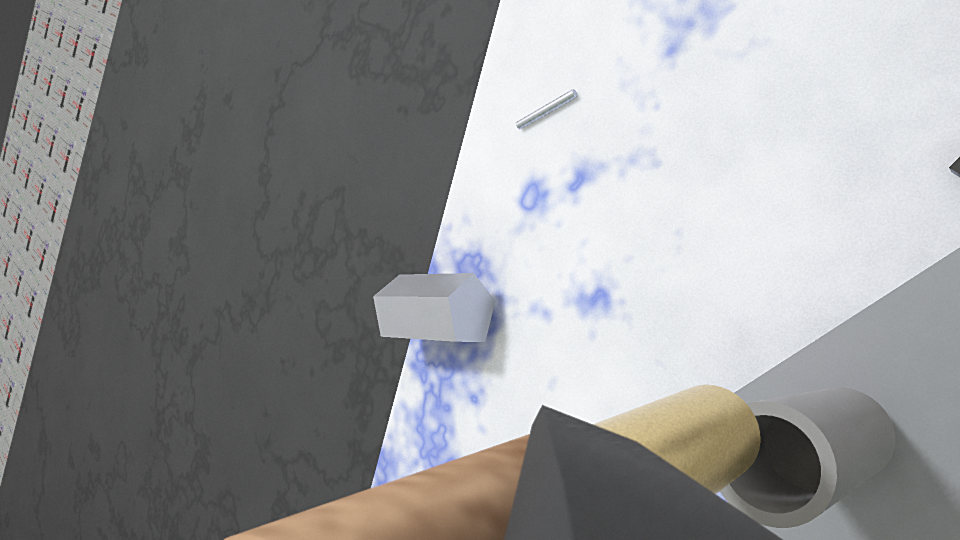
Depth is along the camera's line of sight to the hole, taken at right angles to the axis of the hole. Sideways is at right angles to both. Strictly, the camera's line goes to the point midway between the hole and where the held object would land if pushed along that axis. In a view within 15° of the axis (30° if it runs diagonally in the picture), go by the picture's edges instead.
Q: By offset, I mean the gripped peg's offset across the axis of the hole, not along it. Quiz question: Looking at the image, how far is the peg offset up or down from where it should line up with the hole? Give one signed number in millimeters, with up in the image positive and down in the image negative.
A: +10 mm
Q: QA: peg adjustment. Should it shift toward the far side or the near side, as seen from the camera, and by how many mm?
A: Near side, 3 mm
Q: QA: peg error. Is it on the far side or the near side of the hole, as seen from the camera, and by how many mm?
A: Far side, 3 mm
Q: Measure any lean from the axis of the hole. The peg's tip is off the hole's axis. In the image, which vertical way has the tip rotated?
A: Up
